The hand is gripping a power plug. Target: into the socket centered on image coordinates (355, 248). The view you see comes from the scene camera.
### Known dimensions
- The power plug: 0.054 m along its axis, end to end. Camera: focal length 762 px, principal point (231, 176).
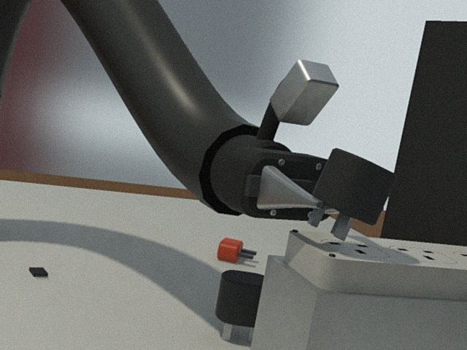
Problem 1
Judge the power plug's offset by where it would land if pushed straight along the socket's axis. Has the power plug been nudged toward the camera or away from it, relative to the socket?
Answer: Toward it

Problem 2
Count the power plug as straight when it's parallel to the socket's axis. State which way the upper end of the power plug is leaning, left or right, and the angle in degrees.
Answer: Right, 13 degrees

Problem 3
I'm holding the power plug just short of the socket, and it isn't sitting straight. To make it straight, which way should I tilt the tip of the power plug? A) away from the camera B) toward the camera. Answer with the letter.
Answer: A

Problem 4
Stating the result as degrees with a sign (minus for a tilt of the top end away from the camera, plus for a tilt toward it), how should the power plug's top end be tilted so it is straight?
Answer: +9°

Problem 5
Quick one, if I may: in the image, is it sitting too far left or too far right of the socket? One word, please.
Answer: left

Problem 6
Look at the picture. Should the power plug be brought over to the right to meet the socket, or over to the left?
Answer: right

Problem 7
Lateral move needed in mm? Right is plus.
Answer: 17.0 mm
